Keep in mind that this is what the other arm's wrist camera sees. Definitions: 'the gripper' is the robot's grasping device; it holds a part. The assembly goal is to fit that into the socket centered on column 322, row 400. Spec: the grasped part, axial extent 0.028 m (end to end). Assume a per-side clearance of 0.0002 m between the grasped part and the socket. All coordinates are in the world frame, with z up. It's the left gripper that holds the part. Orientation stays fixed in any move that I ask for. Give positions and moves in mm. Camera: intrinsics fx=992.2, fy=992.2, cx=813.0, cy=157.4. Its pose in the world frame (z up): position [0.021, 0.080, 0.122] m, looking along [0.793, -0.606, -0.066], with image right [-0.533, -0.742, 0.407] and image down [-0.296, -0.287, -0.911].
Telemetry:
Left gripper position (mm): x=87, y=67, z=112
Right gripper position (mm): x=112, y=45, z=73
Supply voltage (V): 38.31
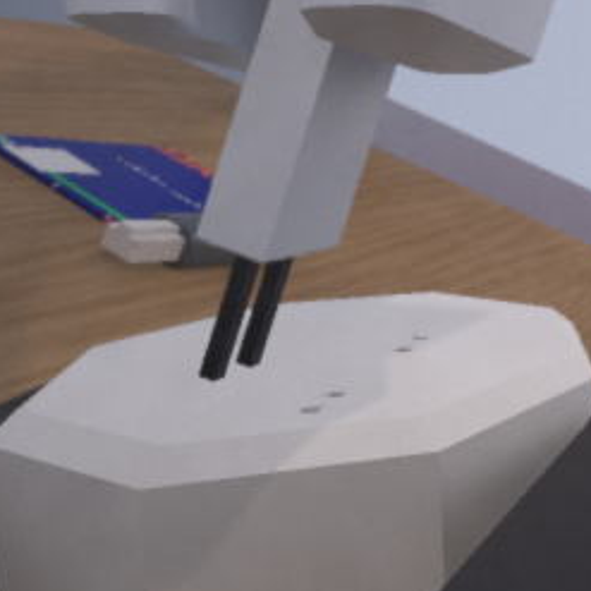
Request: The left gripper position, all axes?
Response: x=87, y=67, z=112
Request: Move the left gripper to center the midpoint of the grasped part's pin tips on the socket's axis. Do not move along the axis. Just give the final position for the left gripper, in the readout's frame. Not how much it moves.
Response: x=95, y=61, z=113
